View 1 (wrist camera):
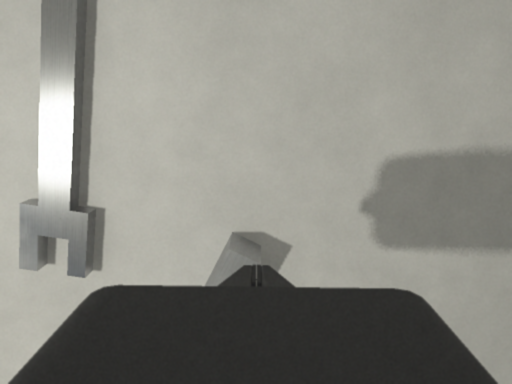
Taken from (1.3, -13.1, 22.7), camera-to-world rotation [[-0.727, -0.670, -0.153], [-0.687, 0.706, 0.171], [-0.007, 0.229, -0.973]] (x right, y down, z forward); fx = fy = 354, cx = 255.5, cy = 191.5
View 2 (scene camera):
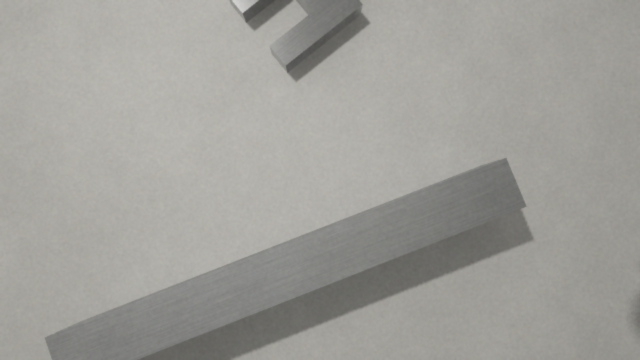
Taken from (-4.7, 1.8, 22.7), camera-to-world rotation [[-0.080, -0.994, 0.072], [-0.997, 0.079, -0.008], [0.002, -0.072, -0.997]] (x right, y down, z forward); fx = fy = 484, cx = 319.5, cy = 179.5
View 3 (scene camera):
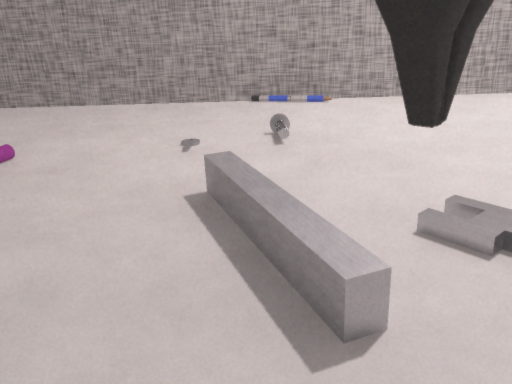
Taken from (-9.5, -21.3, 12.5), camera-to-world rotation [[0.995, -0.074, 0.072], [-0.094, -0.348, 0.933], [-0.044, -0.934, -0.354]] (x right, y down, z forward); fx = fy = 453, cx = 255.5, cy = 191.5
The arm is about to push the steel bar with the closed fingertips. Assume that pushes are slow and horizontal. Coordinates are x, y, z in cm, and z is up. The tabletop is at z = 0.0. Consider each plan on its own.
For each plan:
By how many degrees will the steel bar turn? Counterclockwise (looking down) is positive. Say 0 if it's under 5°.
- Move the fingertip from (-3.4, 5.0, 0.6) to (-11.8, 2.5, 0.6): 29
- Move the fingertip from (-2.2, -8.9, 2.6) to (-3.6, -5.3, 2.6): 0
